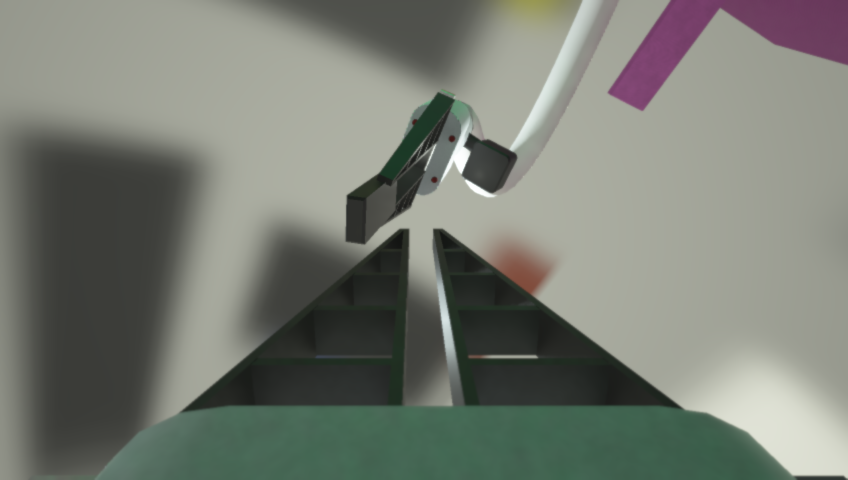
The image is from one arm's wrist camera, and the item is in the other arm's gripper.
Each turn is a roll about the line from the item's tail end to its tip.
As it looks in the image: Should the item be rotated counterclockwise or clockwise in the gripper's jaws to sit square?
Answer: clockwise
